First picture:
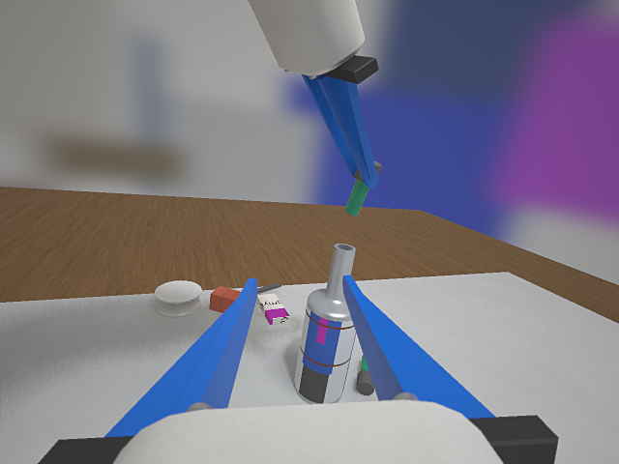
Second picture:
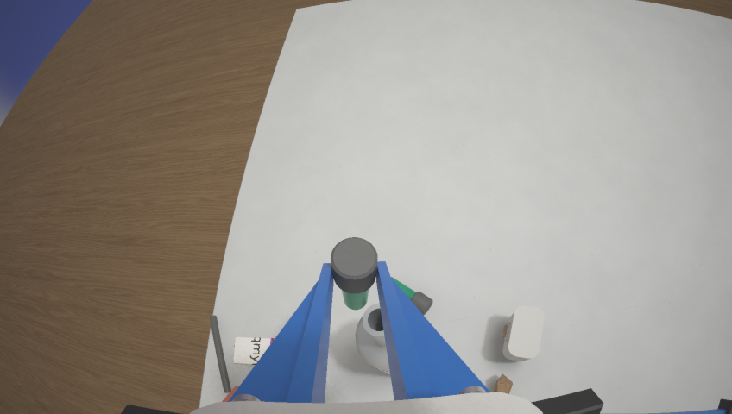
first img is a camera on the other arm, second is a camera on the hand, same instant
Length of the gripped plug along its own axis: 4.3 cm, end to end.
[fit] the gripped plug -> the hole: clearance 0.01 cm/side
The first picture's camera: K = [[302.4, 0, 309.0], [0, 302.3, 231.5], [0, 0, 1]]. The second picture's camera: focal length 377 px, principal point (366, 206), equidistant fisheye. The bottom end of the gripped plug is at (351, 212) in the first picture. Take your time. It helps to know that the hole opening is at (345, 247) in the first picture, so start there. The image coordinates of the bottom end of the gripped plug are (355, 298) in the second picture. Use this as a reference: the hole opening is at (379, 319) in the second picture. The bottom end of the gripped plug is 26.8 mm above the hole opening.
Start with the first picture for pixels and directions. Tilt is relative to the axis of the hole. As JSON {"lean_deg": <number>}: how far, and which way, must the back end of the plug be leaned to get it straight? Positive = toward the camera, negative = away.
{"lean_deg": -6}
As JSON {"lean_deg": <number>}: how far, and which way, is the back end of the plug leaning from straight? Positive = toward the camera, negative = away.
{"lean_deg": 6}
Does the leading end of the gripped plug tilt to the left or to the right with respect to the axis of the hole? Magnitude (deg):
Left, 10°
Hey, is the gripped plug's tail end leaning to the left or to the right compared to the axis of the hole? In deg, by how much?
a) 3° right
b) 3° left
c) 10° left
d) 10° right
d
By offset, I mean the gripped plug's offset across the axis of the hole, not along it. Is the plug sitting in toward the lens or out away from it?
out
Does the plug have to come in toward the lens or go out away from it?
in
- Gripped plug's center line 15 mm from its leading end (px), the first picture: (358, 195)
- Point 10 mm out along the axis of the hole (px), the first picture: (347, 235)
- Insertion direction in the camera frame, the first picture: [-0.14, 0.94, 0.29]
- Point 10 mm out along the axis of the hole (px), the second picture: (376, 315)
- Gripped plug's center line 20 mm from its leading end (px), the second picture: (354, 281)
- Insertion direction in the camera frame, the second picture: [0.18, 0.48, 0.86]
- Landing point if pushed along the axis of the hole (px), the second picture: (366, 311)
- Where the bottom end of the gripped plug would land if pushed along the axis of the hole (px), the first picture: (345, 244)
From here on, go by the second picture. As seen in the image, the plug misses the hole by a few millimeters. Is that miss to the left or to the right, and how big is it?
To the left, 6.7 mm
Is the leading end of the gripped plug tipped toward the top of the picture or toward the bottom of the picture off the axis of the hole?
Down
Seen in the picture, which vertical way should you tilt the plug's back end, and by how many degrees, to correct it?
Down, 5°
